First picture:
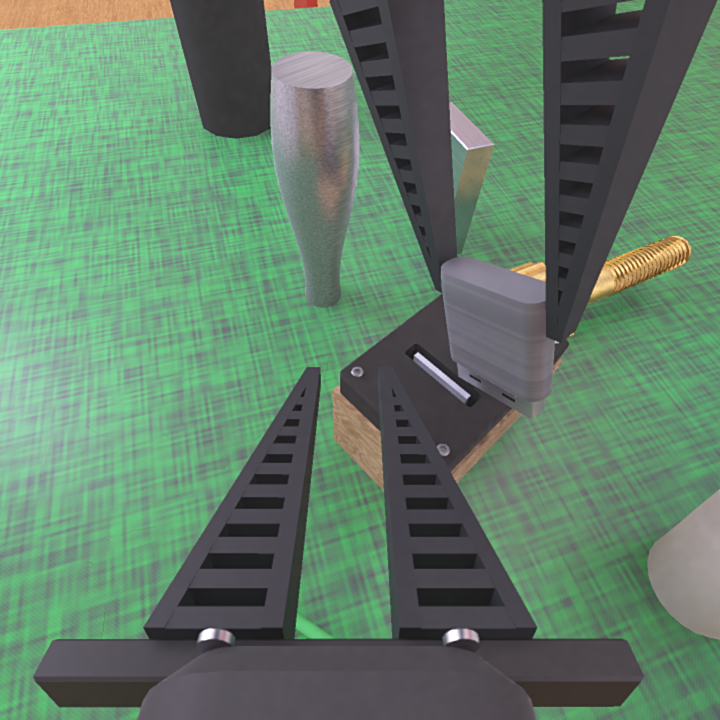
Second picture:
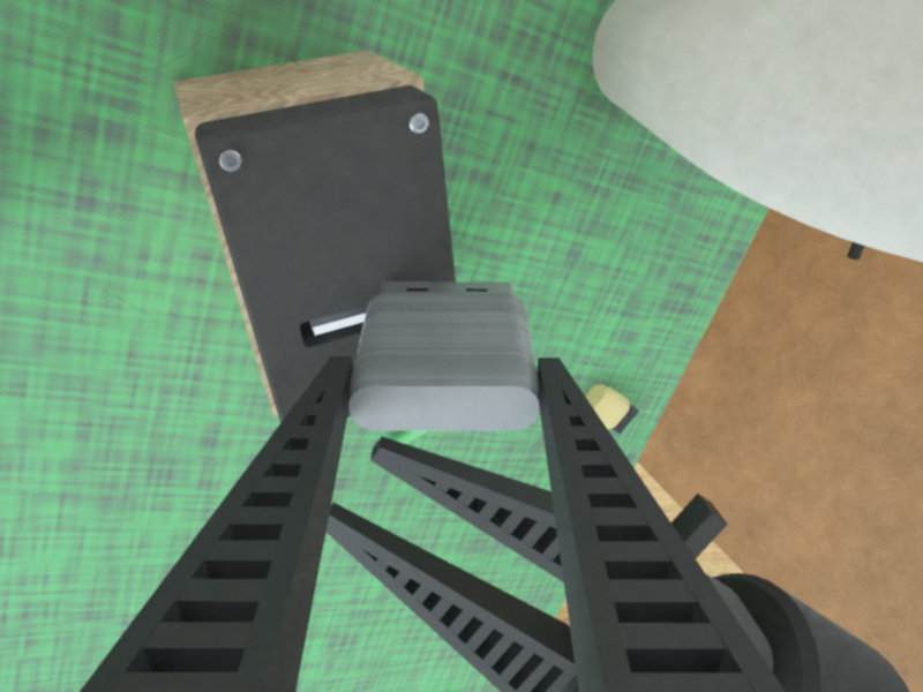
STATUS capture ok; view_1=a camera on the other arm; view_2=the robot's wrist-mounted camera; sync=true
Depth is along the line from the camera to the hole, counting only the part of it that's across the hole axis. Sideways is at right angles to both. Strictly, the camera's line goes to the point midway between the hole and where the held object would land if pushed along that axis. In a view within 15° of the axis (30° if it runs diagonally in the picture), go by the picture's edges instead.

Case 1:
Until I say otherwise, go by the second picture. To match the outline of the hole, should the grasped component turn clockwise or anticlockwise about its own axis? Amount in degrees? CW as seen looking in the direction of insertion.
5.4 deg anticlockwise
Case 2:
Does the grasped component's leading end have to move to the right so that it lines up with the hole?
No
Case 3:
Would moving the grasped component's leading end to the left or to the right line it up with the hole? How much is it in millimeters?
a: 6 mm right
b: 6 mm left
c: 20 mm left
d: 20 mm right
c
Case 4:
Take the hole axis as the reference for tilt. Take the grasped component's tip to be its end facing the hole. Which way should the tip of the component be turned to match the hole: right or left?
Left
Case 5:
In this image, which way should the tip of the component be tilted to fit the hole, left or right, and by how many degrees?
Left, 20.4 degrees
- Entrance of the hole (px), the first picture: (442, 373)
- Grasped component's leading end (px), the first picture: (498, 390)
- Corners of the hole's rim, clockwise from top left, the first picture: (403, 352), (416, 342), (482, 396), (470, 408)
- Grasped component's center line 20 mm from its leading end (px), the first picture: (496, 347)
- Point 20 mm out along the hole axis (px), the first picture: (453, 342)
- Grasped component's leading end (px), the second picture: (447, 294)
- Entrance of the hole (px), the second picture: (365, 318)
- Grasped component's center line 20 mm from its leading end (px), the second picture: (446, 337)
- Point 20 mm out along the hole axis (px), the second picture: (388, 357)
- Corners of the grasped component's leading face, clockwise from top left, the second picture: (381, 280), (513, 281), (511, 306), (382, 306)
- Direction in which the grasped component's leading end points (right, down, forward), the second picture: [0.00, -0.55, 0.83]
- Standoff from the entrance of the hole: 7 mm
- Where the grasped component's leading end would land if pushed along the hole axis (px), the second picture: (437, 282)
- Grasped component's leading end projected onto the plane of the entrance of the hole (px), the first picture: (492, 400)
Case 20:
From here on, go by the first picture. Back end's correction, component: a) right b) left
a
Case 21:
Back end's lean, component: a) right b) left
b
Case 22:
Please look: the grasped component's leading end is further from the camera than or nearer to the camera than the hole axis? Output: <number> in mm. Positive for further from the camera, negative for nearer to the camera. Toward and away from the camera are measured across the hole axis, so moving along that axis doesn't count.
-2
